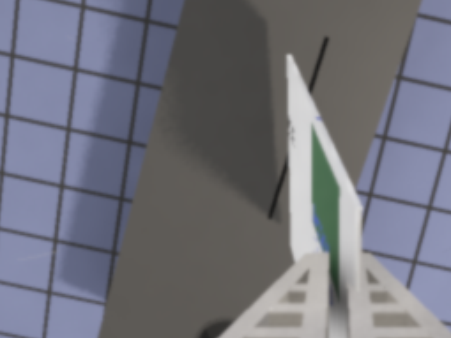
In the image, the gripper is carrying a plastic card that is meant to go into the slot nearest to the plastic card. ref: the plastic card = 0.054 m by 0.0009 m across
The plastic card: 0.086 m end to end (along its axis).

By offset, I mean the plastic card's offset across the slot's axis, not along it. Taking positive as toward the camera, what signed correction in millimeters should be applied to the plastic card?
+3 mm
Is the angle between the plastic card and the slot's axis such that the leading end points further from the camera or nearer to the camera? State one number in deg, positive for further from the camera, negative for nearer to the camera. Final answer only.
-2
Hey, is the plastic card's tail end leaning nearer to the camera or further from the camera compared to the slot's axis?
further
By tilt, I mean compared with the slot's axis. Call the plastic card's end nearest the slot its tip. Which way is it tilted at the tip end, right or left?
left
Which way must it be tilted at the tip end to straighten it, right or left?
right
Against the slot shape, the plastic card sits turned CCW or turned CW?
CCW
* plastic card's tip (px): (290,155)
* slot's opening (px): (297,131)
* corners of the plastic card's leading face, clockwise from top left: (287,60), (290,60), (294,241), (290,241)
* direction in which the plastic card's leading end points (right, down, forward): [-0.18, -0.40, 0.90]
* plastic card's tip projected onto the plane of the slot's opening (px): (294,143)
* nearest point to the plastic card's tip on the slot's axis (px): (293,143)
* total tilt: 13°
